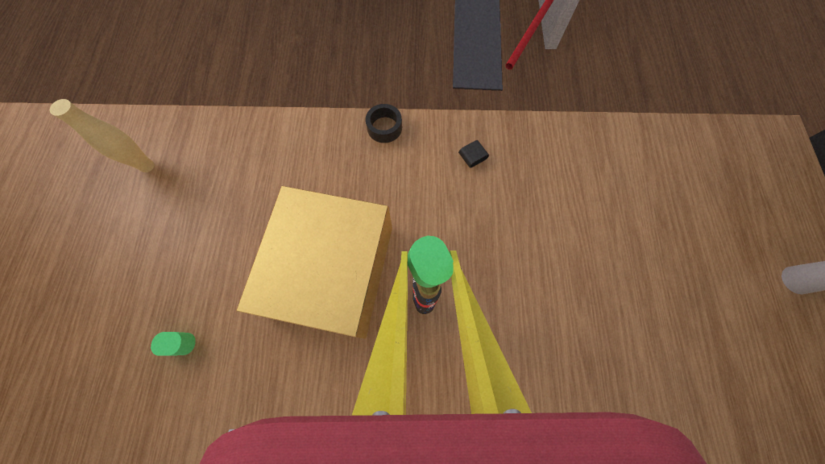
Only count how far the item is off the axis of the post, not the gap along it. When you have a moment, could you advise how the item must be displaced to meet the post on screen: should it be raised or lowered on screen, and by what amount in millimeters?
Lowered, 2.7 mm

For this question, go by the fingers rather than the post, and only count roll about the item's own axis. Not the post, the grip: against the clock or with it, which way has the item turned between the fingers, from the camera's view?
against

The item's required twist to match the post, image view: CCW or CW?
CW

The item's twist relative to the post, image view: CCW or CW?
CCW

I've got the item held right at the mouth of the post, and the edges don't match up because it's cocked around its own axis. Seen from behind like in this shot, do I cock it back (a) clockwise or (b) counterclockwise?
a

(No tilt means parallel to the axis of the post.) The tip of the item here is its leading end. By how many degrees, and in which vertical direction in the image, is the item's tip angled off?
6° up

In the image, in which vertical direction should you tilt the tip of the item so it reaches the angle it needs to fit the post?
Down

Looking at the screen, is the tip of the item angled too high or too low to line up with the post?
Too high

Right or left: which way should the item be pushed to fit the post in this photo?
It should be pushed to the right.

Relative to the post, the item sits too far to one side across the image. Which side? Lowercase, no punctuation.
left

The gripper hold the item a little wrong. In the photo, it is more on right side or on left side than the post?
Left side

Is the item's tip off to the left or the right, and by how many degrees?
The left, 6°

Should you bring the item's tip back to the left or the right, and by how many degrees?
The right, 6°
